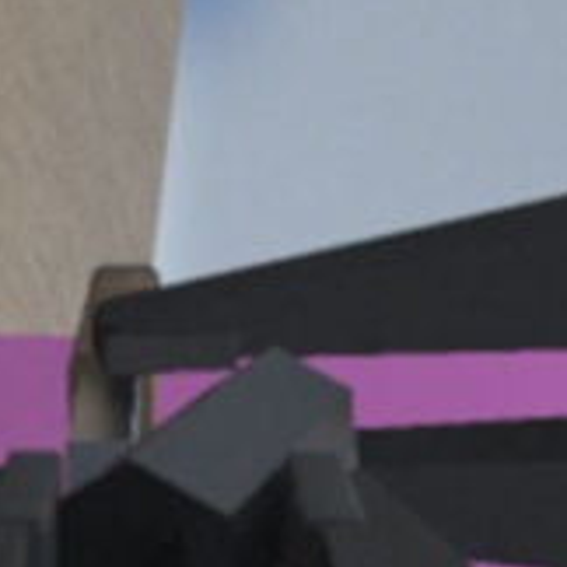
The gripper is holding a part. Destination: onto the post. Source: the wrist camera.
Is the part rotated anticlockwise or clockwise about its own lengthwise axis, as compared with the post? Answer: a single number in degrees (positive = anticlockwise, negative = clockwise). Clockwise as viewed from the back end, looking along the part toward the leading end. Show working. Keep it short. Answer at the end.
Across its leading end, its midline runs from (275, 350) to (286, 508)
Matched to the post, that would run from (284, 350) to (278, 508)
So it's rolled about 6° anticlockwise
So: 6

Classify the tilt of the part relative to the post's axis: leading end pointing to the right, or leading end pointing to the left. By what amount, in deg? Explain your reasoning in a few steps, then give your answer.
Leading end at (281, 430)
30 mm back along its center line: (204, 504)
If it were straight, that would be at (300, 515)
The difference has a component of 95.0 px to the left
At about 9.14 px/mm, that's 95.0 / 9.14 = 10.4 mm
Its back end leans asin(10.4 / 30) = 20° that way, so its leading end points to the right
So: right, 20 degrees

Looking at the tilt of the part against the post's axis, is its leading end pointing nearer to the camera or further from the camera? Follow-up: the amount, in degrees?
further, 2 degrees

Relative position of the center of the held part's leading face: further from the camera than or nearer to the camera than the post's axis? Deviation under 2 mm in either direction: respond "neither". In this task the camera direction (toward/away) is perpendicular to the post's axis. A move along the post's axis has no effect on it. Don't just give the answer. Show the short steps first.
Leading end at (281, 430), post at (99, 474)
Gap along the axis ≈ 7.7 mm
Pushed straight on, it lands at (277, 413)
Its miss has a component of 56.3 px nearer to the camera
Scale that way ≈ 7.02 px/mm
Offset = 56.3 / 7.02 = 8.0 mm
So: nearer

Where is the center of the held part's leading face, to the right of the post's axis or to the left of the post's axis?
right
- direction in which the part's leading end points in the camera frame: [0.37, -0.31, 0.87]
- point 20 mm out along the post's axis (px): (91, 528)
